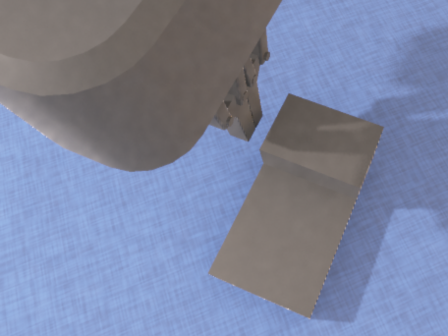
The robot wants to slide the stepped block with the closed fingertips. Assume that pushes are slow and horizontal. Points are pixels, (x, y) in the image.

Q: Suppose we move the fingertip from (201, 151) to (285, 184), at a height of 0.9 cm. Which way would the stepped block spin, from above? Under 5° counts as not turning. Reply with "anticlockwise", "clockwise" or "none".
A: none
